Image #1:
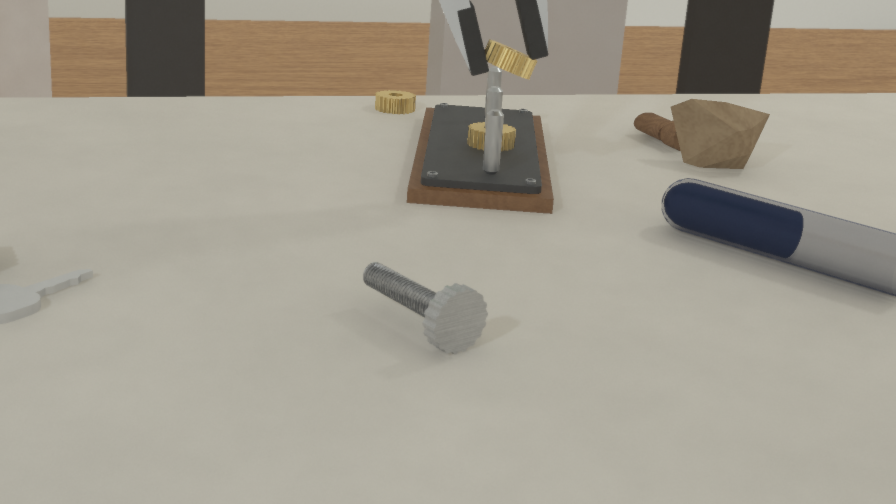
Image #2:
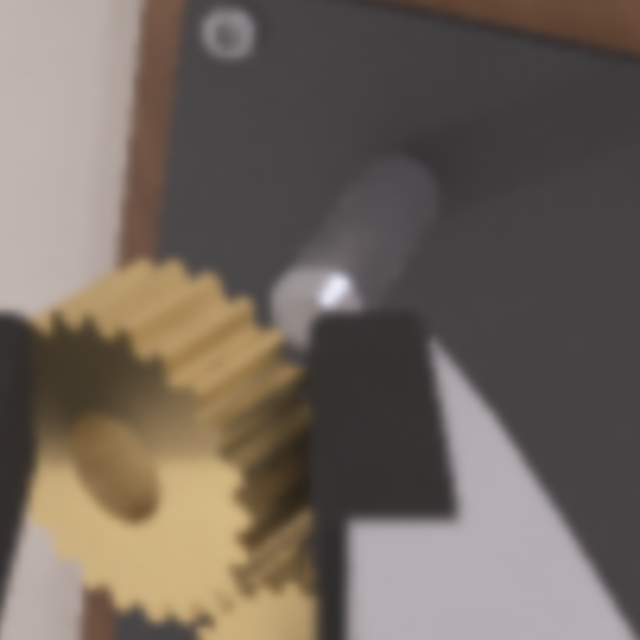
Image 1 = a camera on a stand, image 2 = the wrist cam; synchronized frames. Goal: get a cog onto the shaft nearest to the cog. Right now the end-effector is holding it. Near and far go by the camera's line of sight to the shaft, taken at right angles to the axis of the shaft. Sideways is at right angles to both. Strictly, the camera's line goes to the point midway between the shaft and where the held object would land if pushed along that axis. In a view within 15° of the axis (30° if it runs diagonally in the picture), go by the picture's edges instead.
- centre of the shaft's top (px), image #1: (495, 110)
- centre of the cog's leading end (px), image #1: (505, 68)
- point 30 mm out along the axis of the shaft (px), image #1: (500, 48)
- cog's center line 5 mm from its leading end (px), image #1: (509, 59)
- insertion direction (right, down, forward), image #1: [-0.07, 0.94, 0.33]
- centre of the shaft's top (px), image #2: (310, 321)
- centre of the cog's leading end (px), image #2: (198, 413)
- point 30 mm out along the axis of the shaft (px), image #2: (191, 493)
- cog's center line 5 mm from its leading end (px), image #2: (155, 442)
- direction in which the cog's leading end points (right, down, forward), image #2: [0.62, -0.37, 0.69]
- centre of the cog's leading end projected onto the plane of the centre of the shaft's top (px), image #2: (281, 301)
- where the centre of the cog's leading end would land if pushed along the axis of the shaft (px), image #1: (501, 111)
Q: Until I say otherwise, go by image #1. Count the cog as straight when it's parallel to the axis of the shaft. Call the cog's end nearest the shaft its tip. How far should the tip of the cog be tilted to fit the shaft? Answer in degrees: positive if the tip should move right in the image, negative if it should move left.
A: +19°
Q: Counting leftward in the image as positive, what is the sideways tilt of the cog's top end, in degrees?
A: -19°
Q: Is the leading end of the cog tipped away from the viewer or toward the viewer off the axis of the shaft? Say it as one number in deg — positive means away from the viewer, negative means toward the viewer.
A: -7
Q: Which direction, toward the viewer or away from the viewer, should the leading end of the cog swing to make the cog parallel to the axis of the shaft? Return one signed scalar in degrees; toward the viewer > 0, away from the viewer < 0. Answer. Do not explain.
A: -7
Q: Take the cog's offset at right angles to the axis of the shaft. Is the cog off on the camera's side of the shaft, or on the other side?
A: the camera's side
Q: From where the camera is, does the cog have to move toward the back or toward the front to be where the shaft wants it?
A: back
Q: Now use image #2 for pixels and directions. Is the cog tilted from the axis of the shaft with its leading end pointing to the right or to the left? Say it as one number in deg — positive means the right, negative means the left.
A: 15
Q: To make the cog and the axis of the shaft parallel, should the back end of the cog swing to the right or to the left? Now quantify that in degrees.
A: 15 deg right
